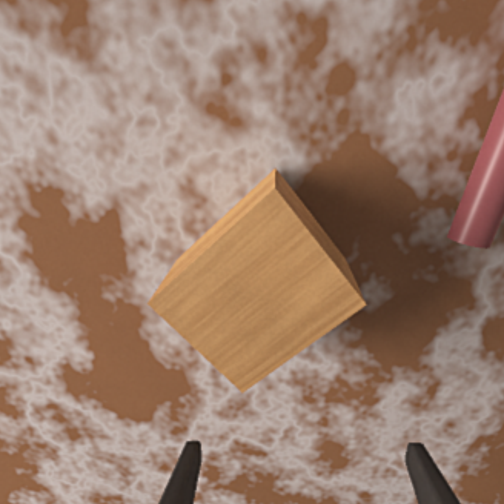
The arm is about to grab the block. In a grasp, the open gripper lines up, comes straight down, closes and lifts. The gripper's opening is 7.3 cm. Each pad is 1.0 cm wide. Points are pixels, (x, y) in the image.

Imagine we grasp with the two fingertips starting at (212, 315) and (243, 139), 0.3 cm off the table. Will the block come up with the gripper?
No.
